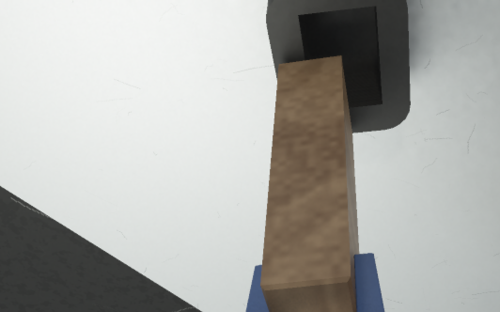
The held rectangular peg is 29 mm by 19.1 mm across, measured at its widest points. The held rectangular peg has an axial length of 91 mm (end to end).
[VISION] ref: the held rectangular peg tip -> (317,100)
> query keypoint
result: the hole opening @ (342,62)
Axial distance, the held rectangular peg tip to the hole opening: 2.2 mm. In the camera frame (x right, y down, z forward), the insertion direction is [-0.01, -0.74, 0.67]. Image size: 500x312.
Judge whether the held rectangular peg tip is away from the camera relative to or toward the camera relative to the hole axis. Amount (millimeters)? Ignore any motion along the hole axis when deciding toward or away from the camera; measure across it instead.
11.7 mm away
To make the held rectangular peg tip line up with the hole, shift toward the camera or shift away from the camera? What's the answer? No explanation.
toward
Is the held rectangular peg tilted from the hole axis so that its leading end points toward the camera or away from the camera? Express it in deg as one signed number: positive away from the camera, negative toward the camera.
0
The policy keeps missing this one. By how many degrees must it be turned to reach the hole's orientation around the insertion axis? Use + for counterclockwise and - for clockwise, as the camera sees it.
-2°
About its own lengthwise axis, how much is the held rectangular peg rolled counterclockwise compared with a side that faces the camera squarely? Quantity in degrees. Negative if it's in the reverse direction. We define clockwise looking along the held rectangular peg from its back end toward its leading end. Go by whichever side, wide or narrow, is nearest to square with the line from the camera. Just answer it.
+9
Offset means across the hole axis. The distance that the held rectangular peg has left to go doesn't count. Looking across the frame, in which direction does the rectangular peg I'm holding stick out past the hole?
To the left.
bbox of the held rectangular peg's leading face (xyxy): [282, 57, 349, 139]
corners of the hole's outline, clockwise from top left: (298,15), (376,5), (382,104), (313,111)
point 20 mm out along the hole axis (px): (344,98)
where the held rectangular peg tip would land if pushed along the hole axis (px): (317,96)
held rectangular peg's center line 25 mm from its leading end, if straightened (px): (317,147)
